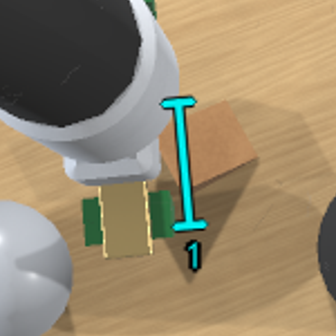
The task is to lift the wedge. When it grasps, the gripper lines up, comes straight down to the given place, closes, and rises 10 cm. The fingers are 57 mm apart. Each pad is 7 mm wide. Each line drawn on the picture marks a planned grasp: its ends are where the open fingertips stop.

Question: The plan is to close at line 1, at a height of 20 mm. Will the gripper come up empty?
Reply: No.
